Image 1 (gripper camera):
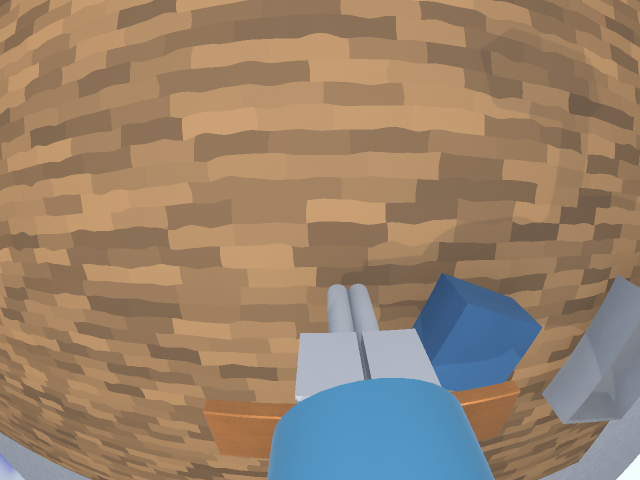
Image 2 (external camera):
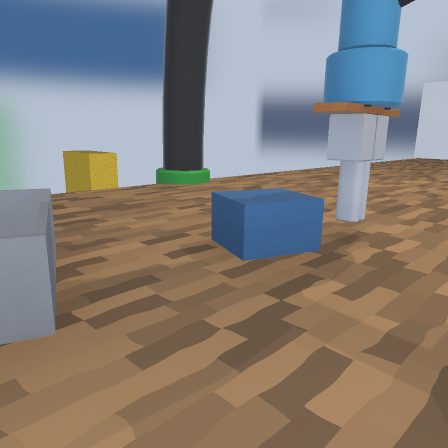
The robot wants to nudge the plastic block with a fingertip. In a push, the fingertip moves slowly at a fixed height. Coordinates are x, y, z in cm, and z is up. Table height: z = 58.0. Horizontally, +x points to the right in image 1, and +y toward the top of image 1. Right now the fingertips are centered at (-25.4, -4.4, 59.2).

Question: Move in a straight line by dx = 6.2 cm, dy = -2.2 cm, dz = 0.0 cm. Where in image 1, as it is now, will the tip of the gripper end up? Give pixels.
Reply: (449, 327)

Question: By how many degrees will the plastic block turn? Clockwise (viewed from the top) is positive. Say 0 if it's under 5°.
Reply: 0
